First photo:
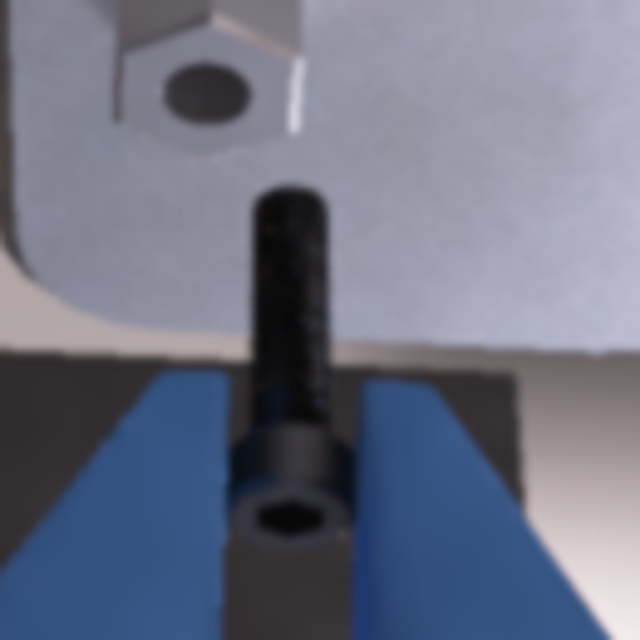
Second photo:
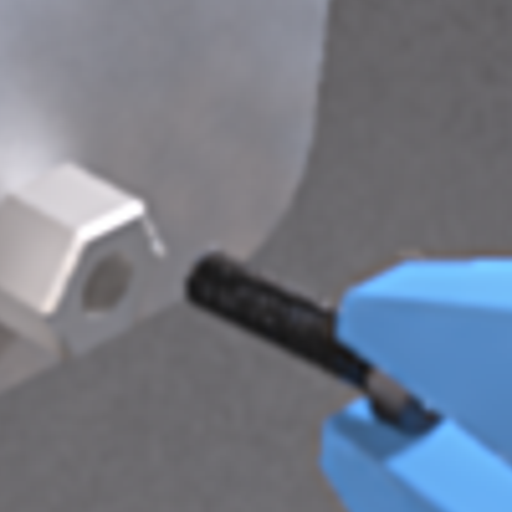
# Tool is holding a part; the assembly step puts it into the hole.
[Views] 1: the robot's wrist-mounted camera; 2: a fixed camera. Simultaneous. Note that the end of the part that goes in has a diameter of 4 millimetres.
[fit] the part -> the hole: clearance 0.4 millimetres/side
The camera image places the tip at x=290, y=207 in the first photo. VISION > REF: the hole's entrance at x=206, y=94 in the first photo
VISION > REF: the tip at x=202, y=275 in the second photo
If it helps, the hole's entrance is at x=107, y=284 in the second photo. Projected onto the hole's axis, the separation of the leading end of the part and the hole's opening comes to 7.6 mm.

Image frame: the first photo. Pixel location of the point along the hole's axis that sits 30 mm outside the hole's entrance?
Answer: x=185, y=580

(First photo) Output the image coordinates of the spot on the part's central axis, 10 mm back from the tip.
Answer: x=290, y=371

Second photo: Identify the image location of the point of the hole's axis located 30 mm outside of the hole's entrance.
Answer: x=474, y=494

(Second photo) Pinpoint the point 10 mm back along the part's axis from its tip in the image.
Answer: x=329, y=339

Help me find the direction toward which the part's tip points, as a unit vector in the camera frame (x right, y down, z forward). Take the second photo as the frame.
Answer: [-0.73, -0.36, 0.58]

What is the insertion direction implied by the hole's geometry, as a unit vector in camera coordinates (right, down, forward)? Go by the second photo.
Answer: [-0.69, -0.39, 0.61]

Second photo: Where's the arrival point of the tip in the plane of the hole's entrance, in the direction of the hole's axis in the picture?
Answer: x=112, y=225

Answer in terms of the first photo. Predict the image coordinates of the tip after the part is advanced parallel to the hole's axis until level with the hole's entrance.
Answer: x=292, y=97

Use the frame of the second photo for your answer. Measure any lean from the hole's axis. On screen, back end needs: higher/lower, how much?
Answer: Lower, 2°

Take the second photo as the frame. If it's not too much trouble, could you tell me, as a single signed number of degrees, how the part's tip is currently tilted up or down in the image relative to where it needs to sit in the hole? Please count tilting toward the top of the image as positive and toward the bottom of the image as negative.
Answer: -2°

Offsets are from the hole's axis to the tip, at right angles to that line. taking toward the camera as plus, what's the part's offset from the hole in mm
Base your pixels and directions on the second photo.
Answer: +2.8 mm
